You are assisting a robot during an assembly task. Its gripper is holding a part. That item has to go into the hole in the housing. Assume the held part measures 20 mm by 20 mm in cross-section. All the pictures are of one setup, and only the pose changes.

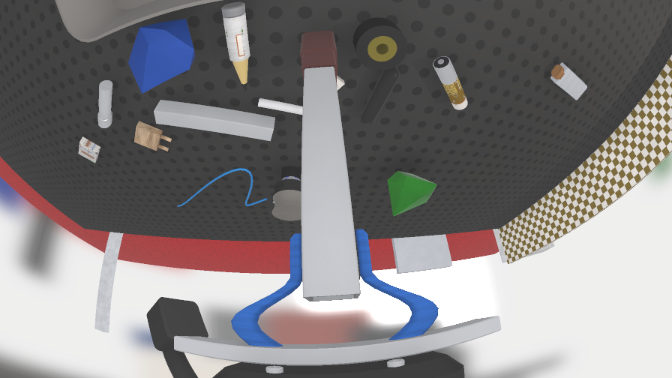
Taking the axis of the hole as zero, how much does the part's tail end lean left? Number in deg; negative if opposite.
0
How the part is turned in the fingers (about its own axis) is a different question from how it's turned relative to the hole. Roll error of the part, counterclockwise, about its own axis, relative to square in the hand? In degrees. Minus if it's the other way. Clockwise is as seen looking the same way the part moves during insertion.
0
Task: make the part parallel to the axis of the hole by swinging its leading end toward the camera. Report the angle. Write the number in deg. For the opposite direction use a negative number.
0
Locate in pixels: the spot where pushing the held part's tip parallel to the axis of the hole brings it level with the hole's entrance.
(320, 78)

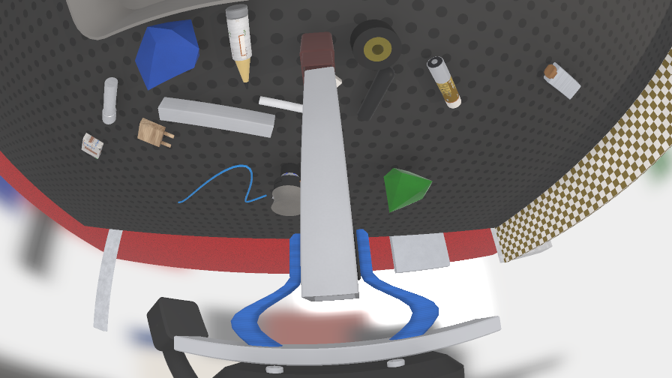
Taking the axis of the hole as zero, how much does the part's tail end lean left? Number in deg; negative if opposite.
0
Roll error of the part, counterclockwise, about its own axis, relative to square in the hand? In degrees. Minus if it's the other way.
5
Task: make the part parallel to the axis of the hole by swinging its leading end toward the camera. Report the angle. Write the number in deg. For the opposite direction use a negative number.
0
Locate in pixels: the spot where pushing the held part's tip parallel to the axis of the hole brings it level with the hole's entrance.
(320, 72)

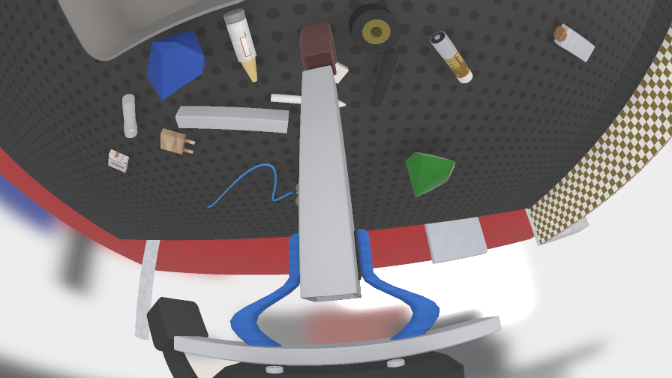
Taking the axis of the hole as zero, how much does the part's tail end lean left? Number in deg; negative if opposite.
0
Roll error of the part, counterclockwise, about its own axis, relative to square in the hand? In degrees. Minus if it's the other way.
9
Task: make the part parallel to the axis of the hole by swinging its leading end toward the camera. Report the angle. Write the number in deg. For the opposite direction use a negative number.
0
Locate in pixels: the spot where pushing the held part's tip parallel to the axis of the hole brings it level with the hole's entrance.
(319, 65)

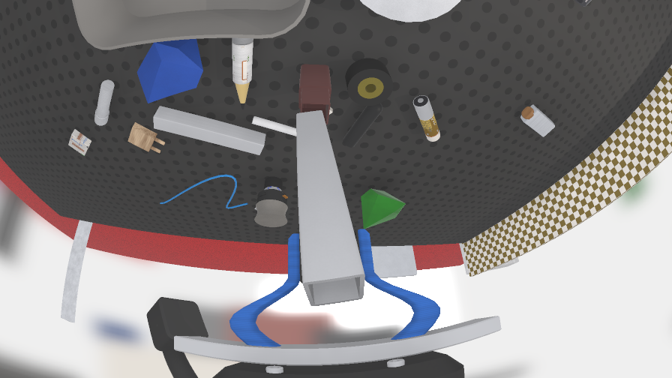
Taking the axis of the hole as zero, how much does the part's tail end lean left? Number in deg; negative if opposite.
-3
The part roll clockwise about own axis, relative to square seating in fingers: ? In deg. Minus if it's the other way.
-1
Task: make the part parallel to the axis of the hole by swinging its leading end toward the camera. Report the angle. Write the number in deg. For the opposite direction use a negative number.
19
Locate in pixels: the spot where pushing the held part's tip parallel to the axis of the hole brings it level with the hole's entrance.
(310, 114)

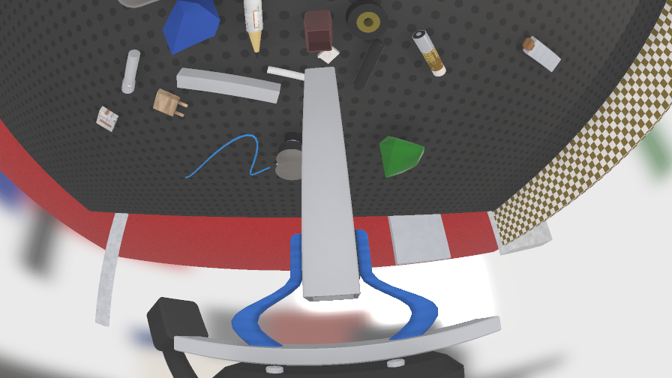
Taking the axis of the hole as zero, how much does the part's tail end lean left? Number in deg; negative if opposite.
0
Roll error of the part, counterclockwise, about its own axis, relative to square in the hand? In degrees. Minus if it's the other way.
0
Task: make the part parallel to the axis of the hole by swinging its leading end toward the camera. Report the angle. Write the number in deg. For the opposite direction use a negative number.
0
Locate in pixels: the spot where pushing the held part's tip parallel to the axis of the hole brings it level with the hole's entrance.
(318, 40)

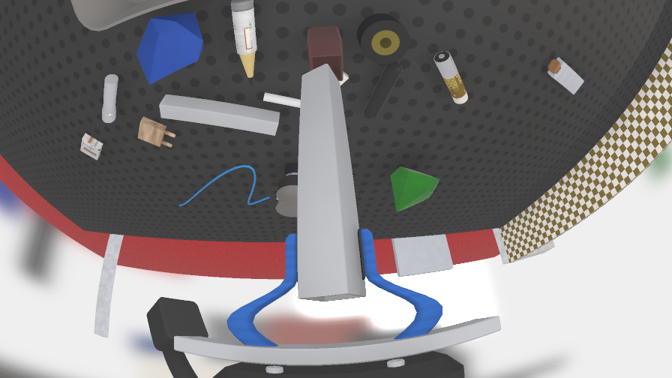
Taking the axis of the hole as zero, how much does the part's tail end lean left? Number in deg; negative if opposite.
1
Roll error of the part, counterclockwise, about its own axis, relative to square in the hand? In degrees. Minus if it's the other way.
25
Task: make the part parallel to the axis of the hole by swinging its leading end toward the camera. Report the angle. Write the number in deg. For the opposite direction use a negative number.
-1
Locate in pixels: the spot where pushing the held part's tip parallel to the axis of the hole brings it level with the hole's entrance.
(320, 72)

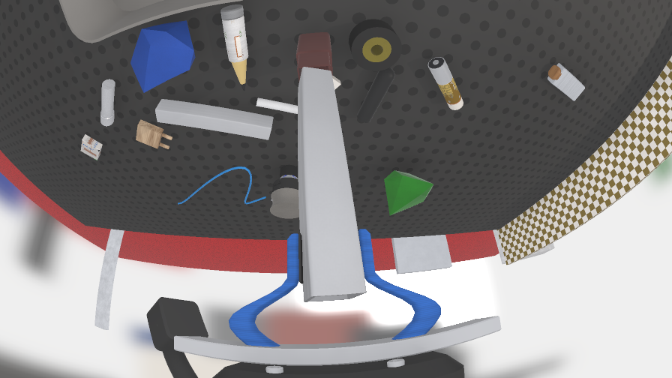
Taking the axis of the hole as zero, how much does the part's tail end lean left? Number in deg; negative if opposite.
-2
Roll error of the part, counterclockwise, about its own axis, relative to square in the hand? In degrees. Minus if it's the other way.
-17
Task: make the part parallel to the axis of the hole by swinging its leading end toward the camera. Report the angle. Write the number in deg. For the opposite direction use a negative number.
0
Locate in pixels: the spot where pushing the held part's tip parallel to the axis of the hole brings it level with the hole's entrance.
(314, 76)
